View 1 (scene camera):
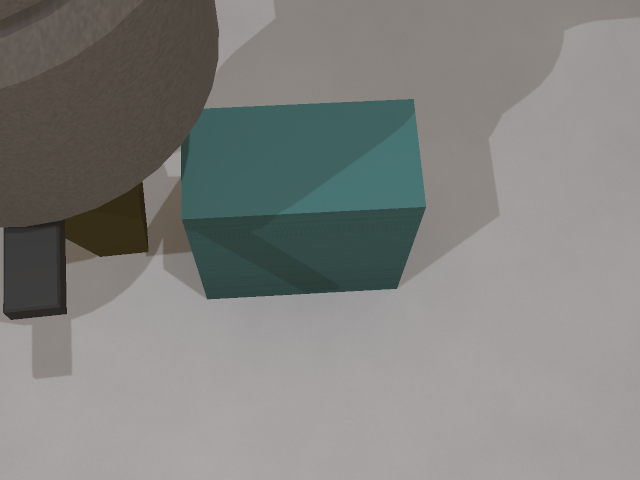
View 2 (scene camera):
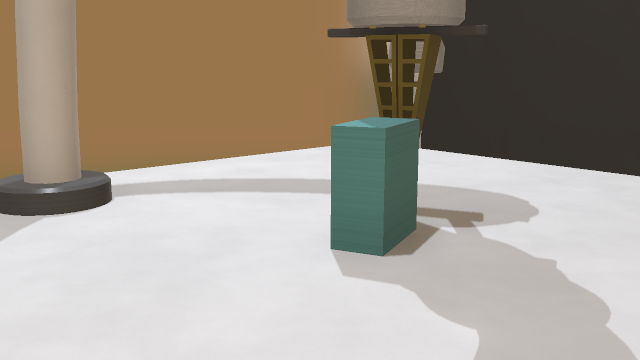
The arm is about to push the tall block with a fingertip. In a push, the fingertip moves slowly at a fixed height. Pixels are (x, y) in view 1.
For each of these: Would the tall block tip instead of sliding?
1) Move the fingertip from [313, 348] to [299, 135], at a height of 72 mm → Yes.
